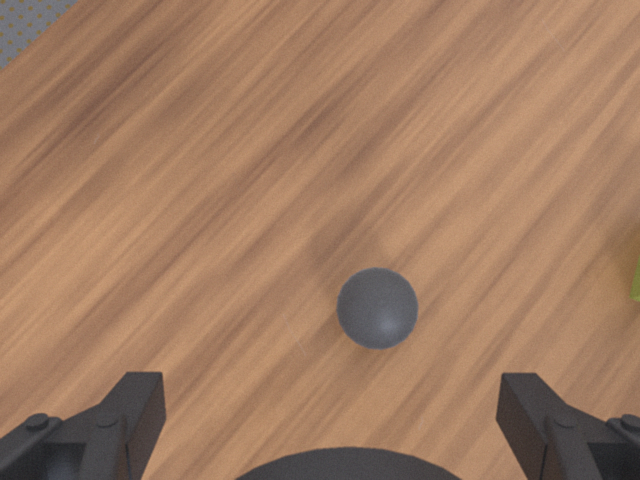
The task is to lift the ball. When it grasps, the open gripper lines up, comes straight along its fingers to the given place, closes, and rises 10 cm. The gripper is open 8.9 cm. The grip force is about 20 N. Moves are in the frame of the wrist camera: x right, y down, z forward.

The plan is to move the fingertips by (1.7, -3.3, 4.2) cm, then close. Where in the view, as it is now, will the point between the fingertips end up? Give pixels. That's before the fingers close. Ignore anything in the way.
(377, 264)

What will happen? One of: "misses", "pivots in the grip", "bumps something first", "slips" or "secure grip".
slips

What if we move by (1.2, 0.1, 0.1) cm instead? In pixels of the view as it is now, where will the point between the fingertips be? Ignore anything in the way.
(376, 399)

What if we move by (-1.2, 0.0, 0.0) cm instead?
(286, 396)

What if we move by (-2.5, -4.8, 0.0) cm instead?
(237, 215)

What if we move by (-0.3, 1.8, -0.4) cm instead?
(322, 472)

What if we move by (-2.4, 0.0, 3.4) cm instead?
(258, 366)

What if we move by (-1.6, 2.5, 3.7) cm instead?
(283, 438)
